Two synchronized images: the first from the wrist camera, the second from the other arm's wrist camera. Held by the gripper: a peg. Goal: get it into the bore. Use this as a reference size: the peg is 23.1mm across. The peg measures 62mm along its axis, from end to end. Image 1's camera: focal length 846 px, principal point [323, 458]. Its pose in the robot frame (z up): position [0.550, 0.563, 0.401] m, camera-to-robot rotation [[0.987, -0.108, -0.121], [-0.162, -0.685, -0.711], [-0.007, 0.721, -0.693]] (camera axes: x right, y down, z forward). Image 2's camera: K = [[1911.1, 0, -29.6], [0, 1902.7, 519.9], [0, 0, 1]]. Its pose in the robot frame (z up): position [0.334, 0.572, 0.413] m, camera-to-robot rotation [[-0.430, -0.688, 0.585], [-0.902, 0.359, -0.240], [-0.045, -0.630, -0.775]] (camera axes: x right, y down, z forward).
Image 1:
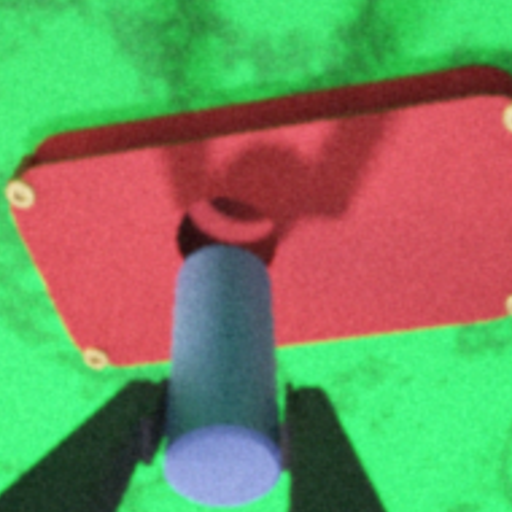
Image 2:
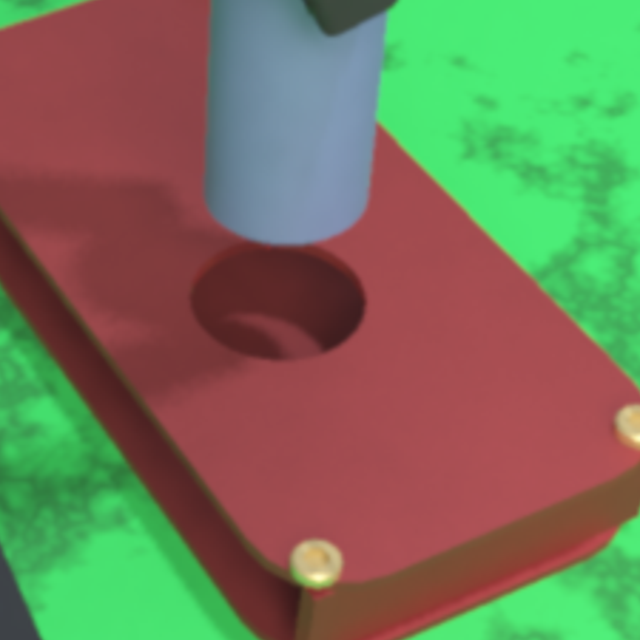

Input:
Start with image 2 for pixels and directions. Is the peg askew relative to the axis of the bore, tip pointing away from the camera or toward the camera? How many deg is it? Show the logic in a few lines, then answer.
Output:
Tip at [284, 201]
30 mm back along its center line: [298, 16]
If it were straight, that would be at [303, 27]
The difference has a component of 11.2 px away from the camera
At about 4.64 px/mm, that's 11.2 / 4.64 = 2.4 mm
Its rear end leans asin(2.4 / 30) = 5° that way, so its tip points toward the camera
So: Toward, 5°
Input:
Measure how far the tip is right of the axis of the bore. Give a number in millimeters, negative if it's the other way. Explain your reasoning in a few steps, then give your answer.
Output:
Tip at [284, 201], bore at [277, 297]
Gap along the axis ≈ 18.3 mm
Pushed straight in, it lands at [274, 293]
Its miss has a component of 3.5 px left
Scale that way ≈ 6.73 px/mm
Offset = 3.5 / 6.73 = 0.5 mm
So: -0.5
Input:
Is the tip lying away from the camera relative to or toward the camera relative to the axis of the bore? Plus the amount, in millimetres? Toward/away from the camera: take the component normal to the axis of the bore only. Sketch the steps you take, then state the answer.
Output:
Image 2: tip at [284, 201], bore at [277, 297]
Image 1: tip at [224, 284], bore at [226, 243]
Let g be the gap along the axis, d the offset away from image 2's camera, and s the offset to the right in image 2
s ≈ -0.5 mm
In image 2 it looks 13.8 mm out along the axis: 0.72 g + 0.69 d = 13.8
In image 1 it looks 1.0 mm across the axis (right is positive): 0.97 d - 0.24 s = 1.0
Solving: g = 18.3 mm, d = 0.9 mm
So: Away, 0.9 mm
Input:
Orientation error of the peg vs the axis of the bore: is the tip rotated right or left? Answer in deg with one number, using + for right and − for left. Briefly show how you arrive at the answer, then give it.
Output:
Tip at [284, 201]
30 mm back along its center line: [298, 16]
If it were straight, that would be at [303, 27]
The difference has a component of 6.6 px left
At about 7.71 px/mm, that's 6.6 / 7.71 = 0.9 mm
Its rear end leans asin(0.9 / 30) = 2° that way, so its tip points right
So: 2
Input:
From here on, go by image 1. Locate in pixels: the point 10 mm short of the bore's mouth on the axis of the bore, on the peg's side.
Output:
[223, 265]
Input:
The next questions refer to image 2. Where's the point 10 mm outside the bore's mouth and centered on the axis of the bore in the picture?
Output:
[283, 248]
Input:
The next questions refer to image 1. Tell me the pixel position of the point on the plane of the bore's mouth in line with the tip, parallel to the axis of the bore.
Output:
[230, 243]
